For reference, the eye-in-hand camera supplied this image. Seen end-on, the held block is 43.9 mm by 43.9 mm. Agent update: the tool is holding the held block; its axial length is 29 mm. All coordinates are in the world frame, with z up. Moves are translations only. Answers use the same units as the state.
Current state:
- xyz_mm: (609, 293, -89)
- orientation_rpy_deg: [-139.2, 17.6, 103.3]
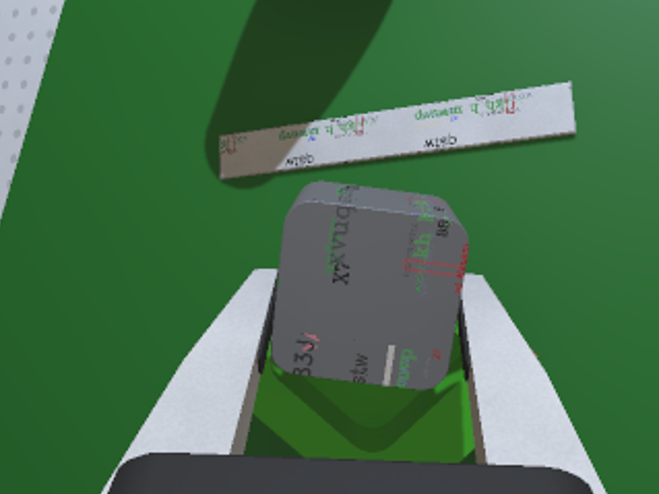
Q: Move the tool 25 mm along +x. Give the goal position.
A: (634, 293, -89)
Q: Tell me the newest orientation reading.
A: [-139.2, 17.6, 103.3]
